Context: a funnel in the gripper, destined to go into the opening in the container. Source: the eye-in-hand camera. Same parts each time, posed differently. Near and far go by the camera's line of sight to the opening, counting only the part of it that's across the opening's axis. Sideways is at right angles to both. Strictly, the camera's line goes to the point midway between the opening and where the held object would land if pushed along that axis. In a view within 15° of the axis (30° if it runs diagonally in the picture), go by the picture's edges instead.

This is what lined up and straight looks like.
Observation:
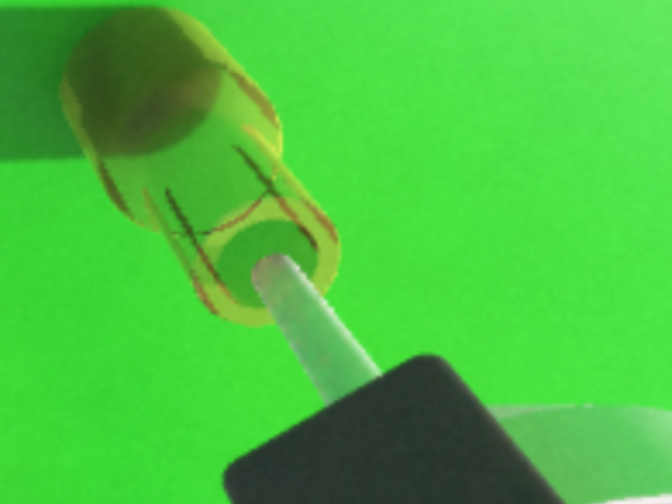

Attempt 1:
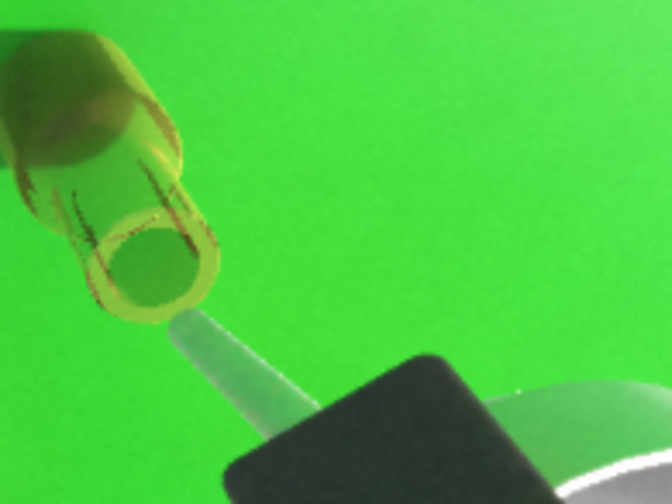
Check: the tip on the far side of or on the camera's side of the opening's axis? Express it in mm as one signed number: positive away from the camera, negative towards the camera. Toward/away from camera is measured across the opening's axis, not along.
-1.9

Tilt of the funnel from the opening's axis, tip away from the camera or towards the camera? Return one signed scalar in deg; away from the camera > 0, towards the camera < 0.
+1

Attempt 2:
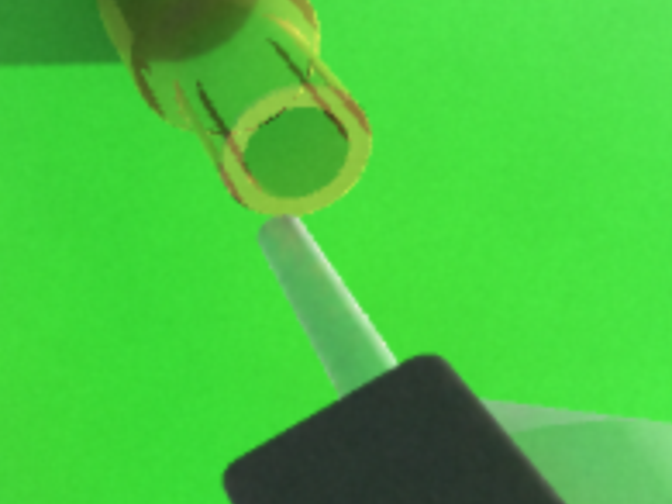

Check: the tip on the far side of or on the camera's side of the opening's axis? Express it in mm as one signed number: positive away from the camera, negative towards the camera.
+3.7

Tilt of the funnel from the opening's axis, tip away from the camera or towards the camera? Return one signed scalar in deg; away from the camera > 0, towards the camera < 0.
-4

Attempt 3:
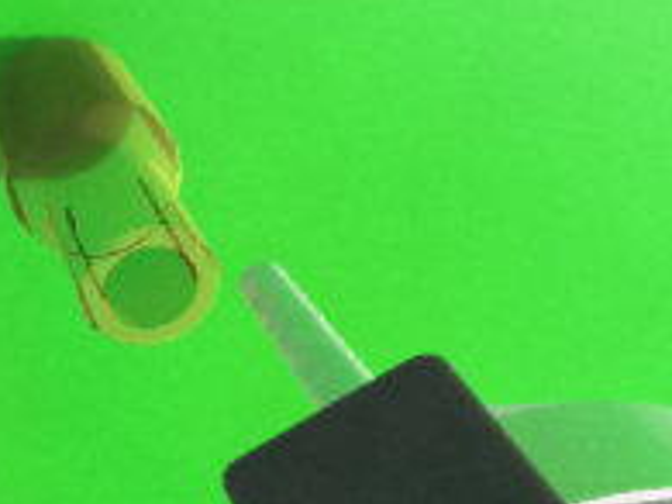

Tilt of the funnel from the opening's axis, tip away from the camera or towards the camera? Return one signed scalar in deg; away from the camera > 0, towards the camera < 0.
0

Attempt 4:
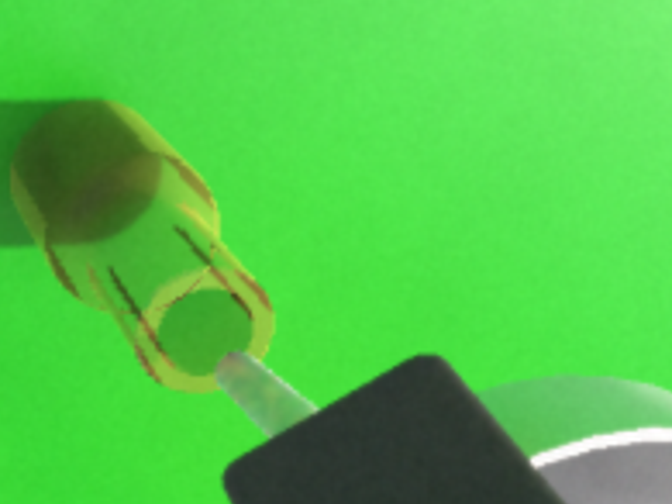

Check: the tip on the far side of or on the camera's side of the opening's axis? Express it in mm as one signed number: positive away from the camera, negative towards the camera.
+3.2

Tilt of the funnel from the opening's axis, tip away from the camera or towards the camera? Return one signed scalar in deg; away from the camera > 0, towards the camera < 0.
+4

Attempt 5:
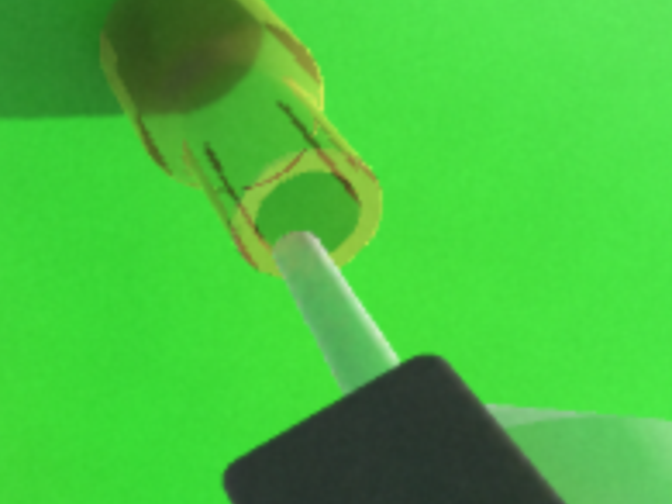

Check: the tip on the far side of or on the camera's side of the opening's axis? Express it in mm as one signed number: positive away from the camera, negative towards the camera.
+0.1

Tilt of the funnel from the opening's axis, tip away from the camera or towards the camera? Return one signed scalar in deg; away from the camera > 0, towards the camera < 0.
-1

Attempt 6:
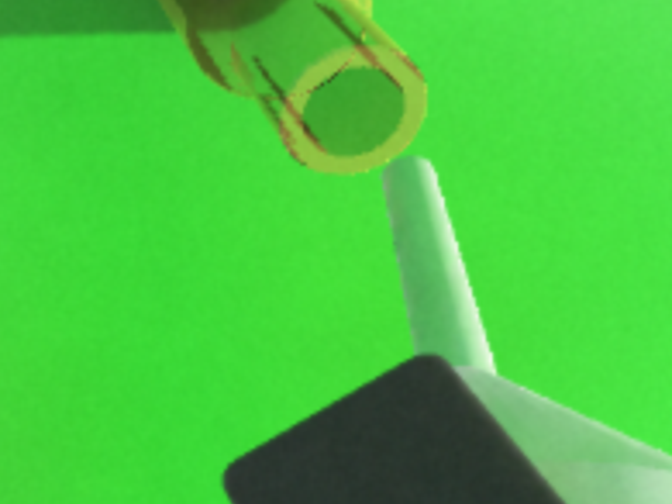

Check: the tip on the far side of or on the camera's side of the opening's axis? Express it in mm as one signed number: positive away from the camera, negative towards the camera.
-0.6

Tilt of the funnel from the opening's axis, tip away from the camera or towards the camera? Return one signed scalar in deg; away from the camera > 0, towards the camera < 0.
-3

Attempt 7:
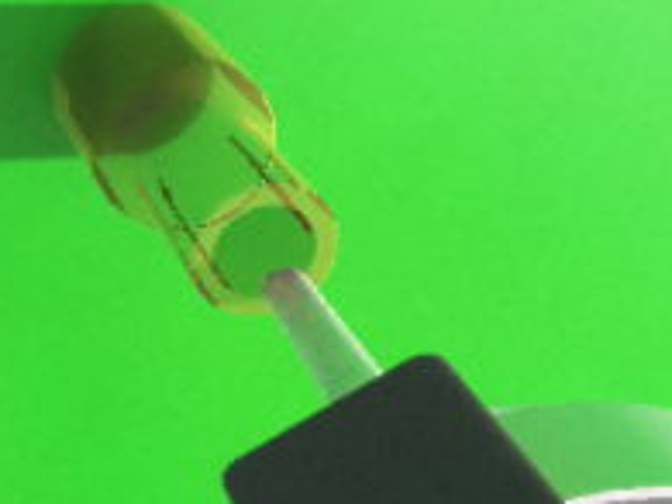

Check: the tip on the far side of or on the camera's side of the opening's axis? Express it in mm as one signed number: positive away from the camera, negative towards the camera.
+4.9

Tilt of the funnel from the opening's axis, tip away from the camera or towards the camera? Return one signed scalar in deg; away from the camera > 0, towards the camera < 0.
+2
